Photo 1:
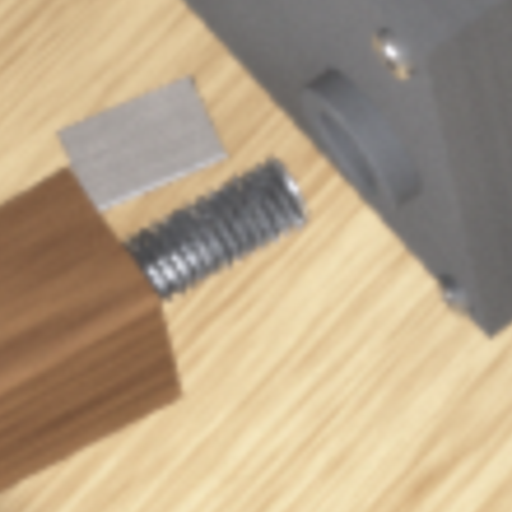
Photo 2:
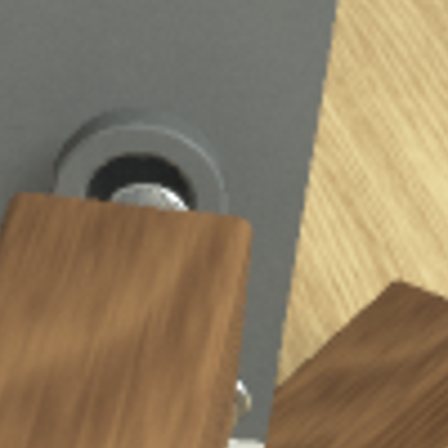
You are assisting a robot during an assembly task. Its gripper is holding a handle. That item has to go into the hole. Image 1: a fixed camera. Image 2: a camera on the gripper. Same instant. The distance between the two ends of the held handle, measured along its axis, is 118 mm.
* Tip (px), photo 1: [291, 189]
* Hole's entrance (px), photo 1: [345, 152]
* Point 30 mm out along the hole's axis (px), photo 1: [144, 299]
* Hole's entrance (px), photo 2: [137, 205]
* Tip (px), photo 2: [146, 225]
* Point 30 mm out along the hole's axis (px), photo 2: [130, 348]
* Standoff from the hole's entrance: 8 mm
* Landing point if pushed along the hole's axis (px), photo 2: [148, 188]
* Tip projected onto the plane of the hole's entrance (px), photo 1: [346, 148]
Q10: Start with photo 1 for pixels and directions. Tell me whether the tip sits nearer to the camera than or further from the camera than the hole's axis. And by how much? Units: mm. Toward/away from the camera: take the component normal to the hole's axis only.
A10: Nearer, 2 mm
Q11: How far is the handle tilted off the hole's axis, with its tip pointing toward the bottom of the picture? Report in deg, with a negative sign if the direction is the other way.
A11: +7
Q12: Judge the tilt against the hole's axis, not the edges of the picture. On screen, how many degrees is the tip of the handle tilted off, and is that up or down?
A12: 7°, down
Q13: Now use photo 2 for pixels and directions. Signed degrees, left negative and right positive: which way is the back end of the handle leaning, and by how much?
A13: -5°
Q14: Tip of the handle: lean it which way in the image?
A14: Left
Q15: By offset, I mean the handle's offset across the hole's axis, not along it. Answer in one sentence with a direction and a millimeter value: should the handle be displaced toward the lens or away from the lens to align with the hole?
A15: It should be displaced 2 mm away from the lens.
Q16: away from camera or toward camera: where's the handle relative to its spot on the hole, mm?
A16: toward camera, 2 mm
